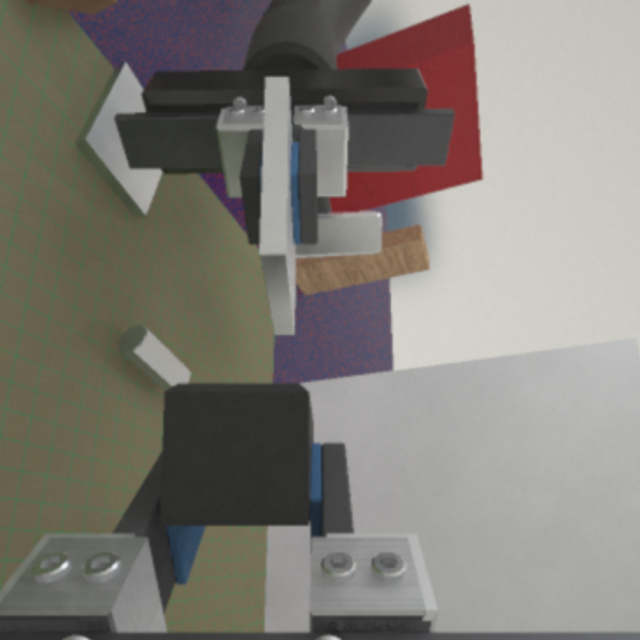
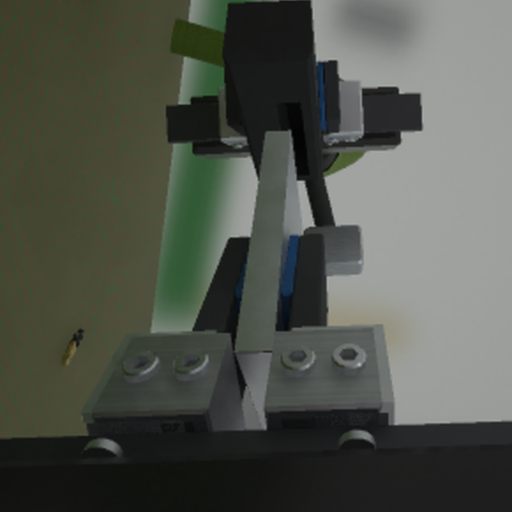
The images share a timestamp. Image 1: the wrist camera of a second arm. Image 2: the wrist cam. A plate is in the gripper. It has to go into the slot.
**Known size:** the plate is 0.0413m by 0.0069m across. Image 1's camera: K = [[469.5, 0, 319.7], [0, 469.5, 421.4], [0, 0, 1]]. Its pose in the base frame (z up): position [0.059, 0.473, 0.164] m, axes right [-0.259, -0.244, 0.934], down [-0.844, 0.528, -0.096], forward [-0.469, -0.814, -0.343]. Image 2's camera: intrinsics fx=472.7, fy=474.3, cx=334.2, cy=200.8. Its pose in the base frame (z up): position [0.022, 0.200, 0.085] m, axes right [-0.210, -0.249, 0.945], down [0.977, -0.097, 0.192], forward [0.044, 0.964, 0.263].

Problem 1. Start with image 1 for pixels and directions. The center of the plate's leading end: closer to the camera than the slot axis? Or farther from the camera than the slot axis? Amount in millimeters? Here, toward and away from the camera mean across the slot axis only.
farther, 20.4 mm
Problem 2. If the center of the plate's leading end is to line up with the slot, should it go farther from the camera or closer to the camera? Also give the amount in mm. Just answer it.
closer, 20.4 mm
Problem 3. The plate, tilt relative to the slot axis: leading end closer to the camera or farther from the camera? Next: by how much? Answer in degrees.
closer, 14°
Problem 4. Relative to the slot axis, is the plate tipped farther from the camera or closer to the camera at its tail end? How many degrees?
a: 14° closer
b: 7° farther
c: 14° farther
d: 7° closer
c
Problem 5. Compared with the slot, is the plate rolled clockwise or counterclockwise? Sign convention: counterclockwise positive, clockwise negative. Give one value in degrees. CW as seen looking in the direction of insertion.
0
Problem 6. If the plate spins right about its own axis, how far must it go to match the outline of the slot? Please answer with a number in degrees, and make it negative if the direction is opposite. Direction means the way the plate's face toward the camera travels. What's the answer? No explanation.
0
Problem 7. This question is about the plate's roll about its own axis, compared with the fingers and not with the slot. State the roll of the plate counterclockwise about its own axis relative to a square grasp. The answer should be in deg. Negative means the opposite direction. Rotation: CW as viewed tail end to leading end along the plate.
0
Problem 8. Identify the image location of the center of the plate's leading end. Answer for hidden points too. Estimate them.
(279,300)
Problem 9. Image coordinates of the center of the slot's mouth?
(272,401)
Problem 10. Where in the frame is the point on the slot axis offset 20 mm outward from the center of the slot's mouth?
(273,322)
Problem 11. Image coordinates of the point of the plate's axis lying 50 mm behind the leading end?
(281,171)
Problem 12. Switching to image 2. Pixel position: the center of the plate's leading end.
(286,186)
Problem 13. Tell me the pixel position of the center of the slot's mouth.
(294,143)
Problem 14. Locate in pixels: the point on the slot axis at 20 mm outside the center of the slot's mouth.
(294,187)
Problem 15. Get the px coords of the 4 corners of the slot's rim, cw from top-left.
(275,103), (300,102), (309,175), (289,176)
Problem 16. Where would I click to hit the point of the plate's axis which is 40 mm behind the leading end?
(277,297)
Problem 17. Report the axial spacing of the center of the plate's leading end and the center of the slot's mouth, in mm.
33.3 mm
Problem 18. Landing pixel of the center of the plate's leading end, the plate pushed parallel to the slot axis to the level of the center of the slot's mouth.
(287,105)
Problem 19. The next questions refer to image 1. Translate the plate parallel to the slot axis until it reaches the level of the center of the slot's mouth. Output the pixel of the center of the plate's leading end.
(278,411)
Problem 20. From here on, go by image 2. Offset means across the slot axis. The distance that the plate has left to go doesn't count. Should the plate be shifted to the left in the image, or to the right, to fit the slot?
It should be shifted to the right.
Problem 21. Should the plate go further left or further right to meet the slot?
right
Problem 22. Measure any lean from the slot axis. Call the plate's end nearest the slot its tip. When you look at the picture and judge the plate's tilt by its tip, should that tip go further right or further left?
The tip should go further left.
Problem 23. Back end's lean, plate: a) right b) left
b
